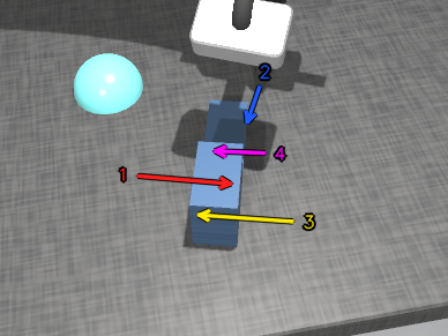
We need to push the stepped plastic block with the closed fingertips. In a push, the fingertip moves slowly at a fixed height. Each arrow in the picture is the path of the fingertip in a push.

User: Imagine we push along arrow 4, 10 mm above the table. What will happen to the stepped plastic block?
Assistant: It slides, and turns counterclockwise by about 25° (seen from above).
